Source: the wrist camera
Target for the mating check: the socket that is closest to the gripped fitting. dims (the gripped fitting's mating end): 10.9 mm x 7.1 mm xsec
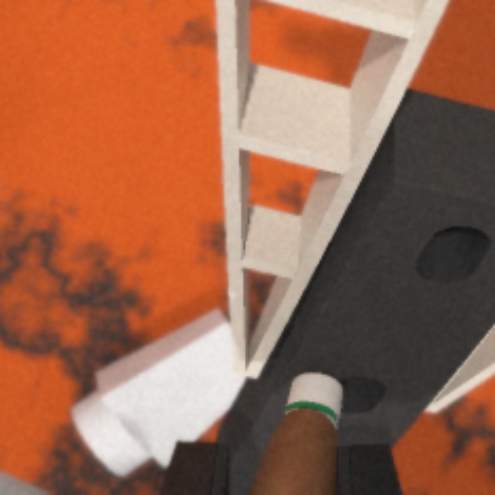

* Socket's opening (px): [355, 395]
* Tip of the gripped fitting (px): [317, 392]
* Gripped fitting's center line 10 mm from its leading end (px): [303, 452]
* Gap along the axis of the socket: 3.3 mm
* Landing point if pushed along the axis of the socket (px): [319, 373]
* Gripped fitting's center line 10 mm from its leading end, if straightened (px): [312, 454]
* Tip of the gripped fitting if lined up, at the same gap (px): [354, 415]
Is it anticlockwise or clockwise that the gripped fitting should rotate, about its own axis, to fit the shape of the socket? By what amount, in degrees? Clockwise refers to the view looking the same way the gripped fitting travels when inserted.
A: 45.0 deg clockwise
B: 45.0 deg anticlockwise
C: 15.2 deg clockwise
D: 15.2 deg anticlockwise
C
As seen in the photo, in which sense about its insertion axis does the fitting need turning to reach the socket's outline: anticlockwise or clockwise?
clockwise
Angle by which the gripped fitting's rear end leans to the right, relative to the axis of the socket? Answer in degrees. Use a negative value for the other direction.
-6.6
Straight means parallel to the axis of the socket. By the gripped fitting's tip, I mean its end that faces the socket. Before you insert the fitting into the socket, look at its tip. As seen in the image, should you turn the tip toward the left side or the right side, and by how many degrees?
The left side, 6.6 degrees
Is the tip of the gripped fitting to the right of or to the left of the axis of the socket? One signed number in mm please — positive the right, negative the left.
-5.5
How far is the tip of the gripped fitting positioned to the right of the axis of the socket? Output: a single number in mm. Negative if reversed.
-5.5
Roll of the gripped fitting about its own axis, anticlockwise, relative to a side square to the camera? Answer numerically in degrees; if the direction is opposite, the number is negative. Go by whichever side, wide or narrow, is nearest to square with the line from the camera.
+4.1
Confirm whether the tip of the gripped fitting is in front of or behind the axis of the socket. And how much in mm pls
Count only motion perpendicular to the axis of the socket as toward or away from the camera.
6.0 mm in front
